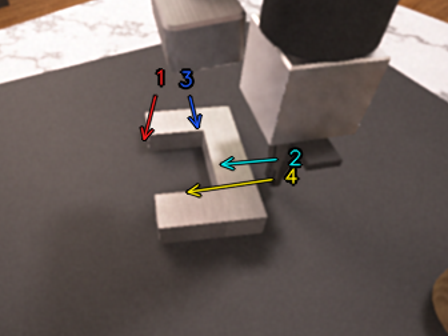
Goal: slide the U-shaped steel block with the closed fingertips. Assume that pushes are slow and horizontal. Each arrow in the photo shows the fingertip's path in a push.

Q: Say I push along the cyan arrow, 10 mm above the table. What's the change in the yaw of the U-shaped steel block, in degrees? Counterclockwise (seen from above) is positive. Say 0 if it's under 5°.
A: 0
